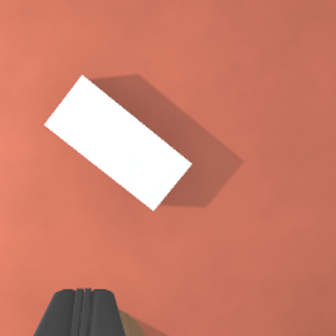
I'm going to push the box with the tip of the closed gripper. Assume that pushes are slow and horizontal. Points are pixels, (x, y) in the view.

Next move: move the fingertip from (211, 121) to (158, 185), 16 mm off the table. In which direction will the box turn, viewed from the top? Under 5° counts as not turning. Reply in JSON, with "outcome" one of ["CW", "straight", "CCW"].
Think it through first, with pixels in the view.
In the view, it goes mostly down.
The center of mass is at (118, 143).
The push's line passes right of the center of mass.
Pushing down, right of the center of mass, turns it clockwise.
Answer: {"outcome": "CW"}
